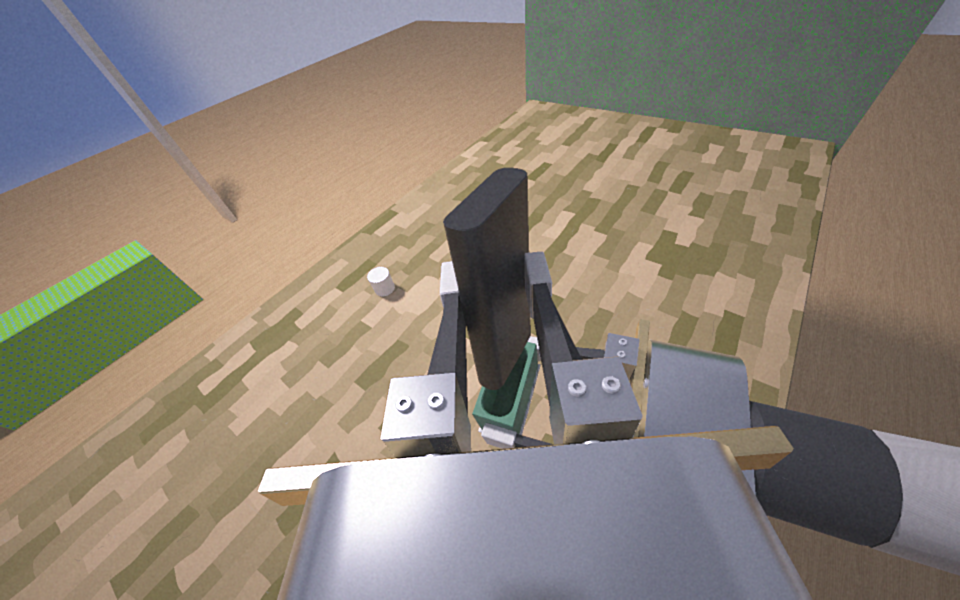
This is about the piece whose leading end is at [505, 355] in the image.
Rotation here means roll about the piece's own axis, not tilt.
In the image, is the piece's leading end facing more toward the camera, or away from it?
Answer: Away
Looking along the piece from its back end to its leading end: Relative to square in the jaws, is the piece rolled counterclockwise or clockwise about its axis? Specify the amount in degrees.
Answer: Clockwise, 31.6 deg
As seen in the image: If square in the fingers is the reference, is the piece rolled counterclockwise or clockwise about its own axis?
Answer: Clockwise
